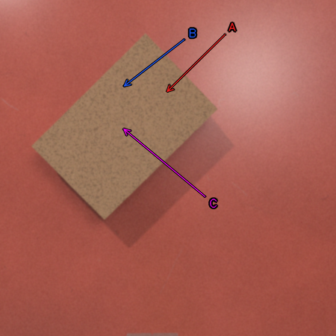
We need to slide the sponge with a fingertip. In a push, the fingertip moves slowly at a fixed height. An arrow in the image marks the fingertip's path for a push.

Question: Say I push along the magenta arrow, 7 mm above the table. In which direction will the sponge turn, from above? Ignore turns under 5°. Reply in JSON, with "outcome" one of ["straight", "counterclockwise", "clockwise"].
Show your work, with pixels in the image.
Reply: The push goes from [205, 196] to [123, 129].
In the image, it goes mostly left.
The center of mass is at [125, 129].
The push's line passes through the center of mass.
Pushing left, through the center of mass, slides it with almost no turn.
Answer: {"outcome": "straight"}
